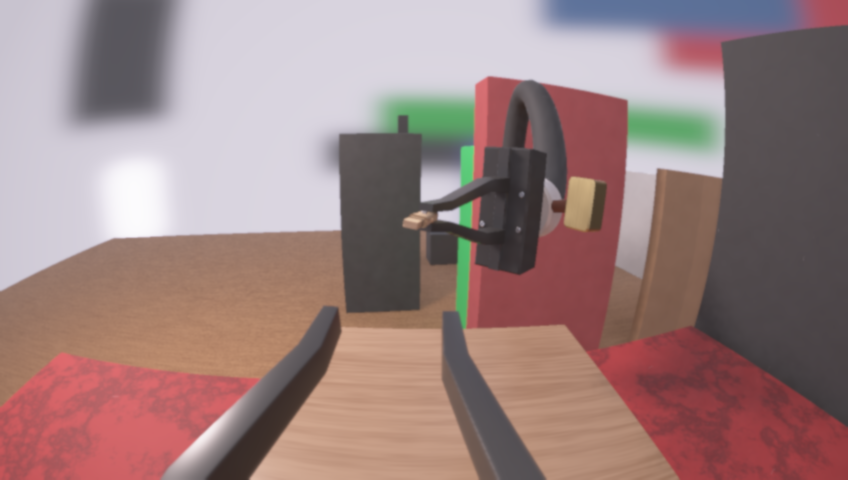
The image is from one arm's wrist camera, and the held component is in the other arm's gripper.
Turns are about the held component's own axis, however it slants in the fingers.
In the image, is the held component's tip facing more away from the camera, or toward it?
toward
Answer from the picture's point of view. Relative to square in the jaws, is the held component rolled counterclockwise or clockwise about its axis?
clockwise
